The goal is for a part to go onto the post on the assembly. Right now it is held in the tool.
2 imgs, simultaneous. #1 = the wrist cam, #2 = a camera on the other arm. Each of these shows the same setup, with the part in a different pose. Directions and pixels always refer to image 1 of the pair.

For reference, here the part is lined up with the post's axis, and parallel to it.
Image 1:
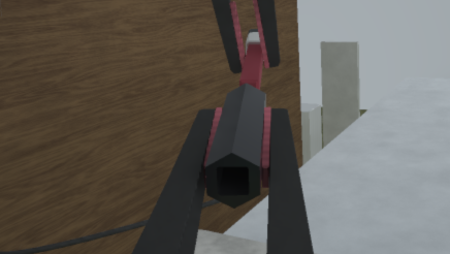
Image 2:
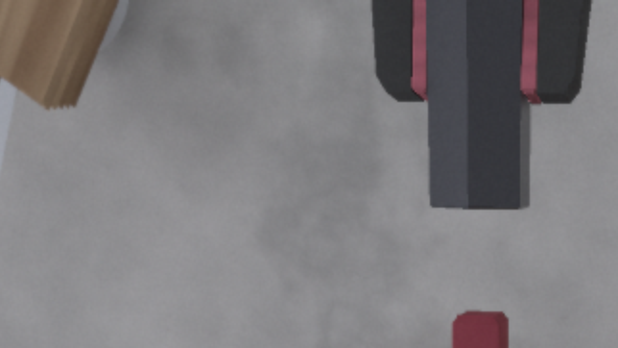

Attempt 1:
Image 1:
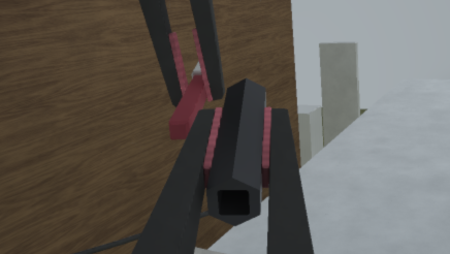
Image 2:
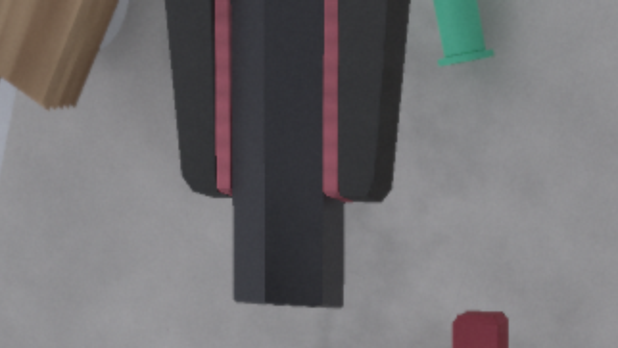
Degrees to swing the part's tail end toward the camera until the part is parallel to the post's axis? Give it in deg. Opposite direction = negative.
8

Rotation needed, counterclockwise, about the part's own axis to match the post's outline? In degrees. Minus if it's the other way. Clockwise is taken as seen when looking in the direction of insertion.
1
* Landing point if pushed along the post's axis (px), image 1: (247,95)
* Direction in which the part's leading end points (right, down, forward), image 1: [0.02, -0.43, 0.90]

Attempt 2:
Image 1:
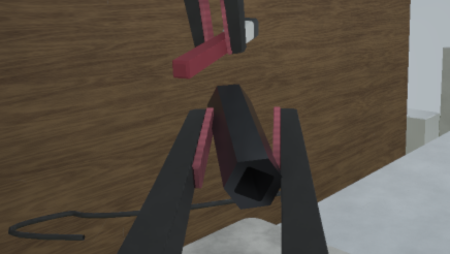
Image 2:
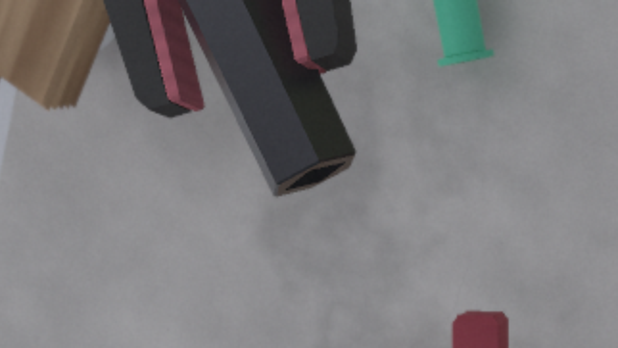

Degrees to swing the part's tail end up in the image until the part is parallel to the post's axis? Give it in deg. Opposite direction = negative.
2

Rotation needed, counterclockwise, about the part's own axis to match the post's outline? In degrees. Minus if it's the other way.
29
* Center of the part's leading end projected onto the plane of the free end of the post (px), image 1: (246,86)
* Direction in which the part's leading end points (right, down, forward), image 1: [-0.19, -0.32, 0.93]

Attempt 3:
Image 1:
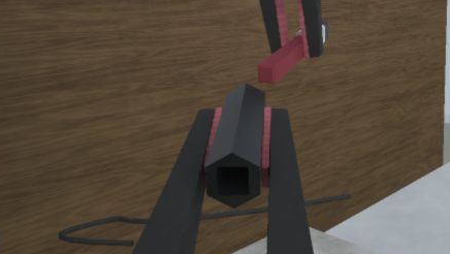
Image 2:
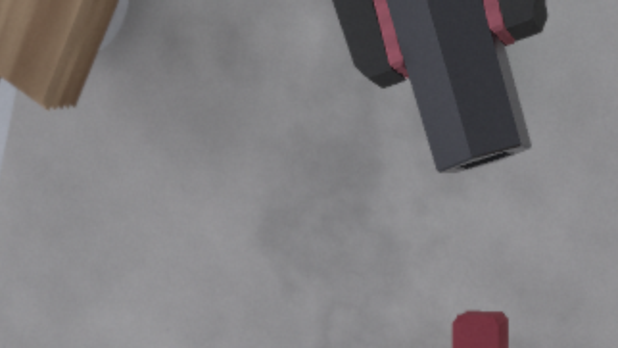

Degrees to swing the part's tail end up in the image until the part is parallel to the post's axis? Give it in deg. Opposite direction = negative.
0

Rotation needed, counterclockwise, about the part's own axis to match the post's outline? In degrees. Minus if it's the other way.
1
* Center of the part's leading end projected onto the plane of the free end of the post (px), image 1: (266,85)
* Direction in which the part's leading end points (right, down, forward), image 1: [0.01, -0.29, 0.96]
